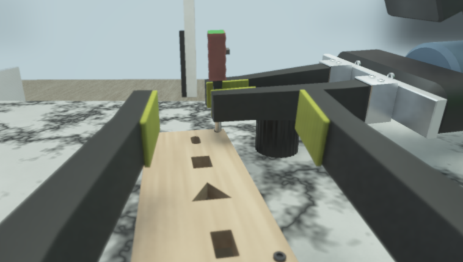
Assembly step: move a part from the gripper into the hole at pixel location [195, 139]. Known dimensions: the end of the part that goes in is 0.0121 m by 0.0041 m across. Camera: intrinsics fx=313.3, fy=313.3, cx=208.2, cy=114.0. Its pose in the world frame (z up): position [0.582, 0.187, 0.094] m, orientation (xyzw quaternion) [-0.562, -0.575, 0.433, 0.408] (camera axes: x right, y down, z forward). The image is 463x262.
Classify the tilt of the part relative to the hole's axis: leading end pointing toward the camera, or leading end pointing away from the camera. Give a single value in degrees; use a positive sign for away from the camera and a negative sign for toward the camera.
5.6
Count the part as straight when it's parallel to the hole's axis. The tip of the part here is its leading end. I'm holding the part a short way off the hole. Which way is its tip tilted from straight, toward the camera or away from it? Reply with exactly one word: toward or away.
away
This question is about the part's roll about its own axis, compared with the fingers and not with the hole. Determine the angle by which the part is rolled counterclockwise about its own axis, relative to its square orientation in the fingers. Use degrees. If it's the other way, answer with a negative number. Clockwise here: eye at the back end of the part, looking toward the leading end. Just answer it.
-7.9
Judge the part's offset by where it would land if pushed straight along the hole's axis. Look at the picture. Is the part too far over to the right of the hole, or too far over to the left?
right
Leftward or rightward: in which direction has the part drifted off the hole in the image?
Rightward
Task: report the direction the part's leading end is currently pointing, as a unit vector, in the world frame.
[-0.10, 0.01, -1.00]
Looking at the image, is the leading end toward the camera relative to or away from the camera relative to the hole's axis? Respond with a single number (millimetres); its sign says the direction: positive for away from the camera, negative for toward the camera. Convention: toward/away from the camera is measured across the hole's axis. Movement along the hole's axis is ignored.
8.2
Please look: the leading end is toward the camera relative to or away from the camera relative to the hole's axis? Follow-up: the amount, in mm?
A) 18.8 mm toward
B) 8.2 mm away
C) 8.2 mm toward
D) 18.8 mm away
B
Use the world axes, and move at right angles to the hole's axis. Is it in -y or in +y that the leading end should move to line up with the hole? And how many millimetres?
14.1 mm -y
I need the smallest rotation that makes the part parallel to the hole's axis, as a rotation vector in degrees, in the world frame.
[0, -6, 0]
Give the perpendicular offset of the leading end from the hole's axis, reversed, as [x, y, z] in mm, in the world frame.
[8.9, -14.1, 0.0]
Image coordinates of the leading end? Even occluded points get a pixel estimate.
(218, 128)
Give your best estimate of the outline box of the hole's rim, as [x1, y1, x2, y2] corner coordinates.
[190, 136, 200, 143]
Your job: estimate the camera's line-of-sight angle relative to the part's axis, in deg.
64.9
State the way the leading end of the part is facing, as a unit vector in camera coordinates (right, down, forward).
[0.03, 0.92, 0.38]
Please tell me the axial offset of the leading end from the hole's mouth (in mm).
4.6
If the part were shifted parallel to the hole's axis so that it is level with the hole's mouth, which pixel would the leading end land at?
(218, 134)
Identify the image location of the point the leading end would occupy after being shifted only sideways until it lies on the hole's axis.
(195, 132)
